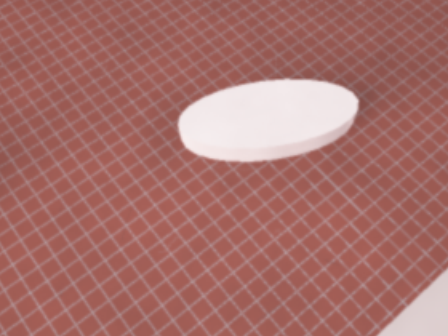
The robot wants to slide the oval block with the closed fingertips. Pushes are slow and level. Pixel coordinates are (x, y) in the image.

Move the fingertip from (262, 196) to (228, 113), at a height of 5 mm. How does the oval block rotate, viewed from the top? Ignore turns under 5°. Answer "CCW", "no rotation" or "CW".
CW
